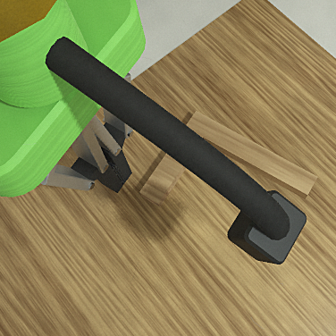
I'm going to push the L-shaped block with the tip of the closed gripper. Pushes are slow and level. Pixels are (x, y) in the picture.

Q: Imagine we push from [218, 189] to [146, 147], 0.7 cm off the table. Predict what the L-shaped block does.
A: It slides, and turns clockwise by about 15° (seen from above).

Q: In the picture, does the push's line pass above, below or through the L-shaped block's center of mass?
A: Below it
